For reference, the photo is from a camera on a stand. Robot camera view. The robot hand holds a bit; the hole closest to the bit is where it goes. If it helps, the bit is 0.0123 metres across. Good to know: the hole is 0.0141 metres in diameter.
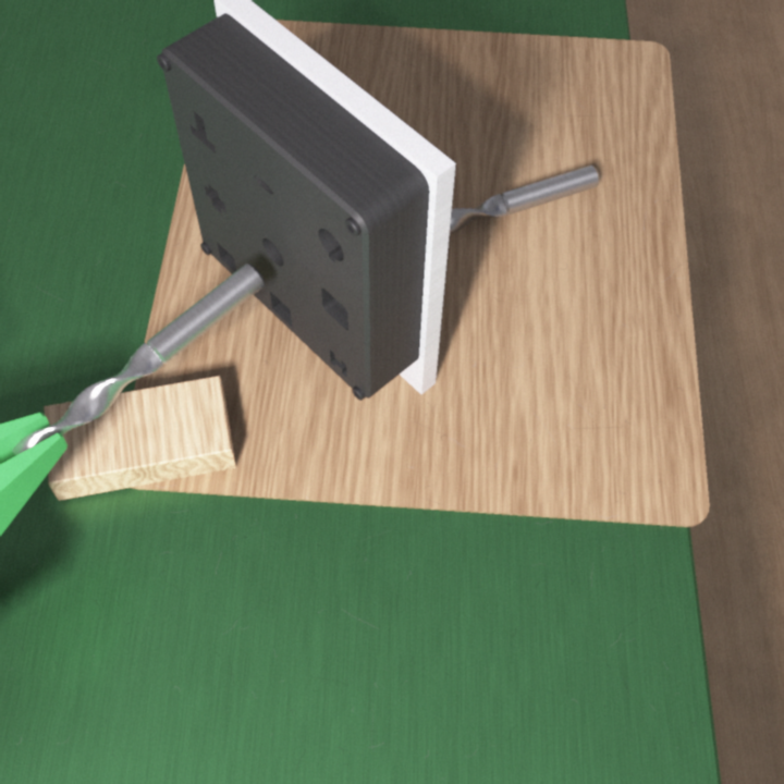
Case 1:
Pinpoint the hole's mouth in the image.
(273, 252)
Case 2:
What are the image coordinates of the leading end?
(257, 273)
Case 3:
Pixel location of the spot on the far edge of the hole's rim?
(268, 255)
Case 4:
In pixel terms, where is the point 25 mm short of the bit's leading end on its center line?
(211, 309)
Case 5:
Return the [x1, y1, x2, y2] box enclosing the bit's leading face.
[249, 264, 264, 282]
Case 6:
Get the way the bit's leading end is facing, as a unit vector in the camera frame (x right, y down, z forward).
[0.73, -0.63, 0.26]
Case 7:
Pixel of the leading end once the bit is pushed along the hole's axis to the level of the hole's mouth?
(277, 259)
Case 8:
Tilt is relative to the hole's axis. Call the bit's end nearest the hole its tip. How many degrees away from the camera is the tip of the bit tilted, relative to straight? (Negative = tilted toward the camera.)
-5°
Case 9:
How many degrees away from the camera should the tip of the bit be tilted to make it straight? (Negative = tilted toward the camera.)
5°
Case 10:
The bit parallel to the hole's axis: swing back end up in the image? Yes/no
Yes
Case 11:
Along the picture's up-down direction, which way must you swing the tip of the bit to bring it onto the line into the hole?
Downward
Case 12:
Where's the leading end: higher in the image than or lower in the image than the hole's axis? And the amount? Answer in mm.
3 mm lower
